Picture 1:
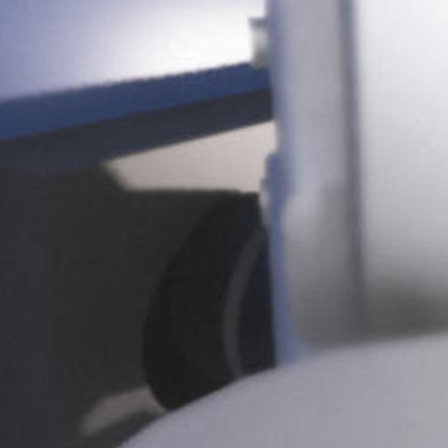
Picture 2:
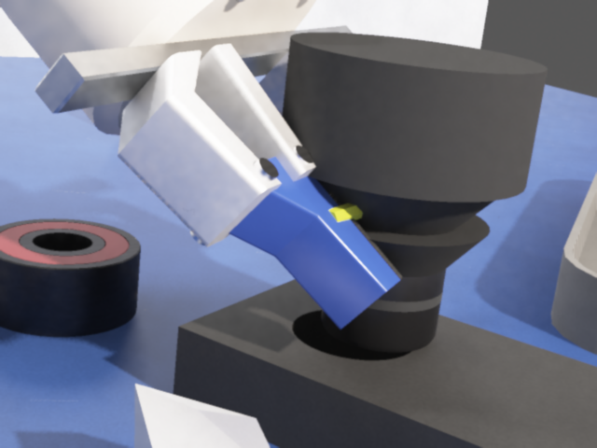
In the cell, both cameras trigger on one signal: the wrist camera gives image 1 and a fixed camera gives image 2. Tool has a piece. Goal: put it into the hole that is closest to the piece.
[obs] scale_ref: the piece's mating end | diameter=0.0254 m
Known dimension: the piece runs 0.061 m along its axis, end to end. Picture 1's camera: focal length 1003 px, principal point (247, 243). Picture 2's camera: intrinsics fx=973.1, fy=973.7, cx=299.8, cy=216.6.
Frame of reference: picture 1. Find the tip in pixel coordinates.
(230, 281)
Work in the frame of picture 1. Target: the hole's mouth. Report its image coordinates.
(212, 320)
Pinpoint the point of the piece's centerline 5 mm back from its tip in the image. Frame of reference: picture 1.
(259, 290)
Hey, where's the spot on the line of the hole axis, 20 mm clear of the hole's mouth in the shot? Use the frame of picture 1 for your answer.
(335, 362)
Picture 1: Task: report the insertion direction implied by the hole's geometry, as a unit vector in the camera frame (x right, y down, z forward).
[-0.78, -0.22, 0.58]
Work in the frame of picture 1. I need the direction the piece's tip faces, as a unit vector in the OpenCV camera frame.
[-0.78, -0.21, 0.59]
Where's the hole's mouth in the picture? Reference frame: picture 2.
(354, 333)
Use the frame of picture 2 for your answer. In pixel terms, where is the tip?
(377, 328)
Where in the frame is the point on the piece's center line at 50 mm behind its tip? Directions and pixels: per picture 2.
(409, 104)
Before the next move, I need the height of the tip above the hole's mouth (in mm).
0.6 mm
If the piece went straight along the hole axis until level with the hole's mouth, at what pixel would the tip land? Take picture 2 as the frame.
(377, 331)
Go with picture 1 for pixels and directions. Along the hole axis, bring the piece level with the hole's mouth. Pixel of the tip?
(227, 280)
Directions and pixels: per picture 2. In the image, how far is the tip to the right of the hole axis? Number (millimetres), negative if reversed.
4.9
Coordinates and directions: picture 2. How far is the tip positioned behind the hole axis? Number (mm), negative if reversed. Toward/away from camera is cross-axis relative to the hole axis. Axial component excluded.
3.1
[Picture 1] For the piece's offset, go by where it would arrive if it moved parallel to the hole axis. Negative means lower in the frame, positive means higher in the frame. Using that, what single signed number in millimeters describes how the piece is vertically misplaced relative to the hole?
+5.8 mm
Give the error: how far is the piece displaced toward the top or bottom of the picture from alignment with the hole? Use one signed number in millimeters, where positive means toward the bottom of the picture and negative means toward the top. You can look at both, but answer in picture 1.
-5.8 mm
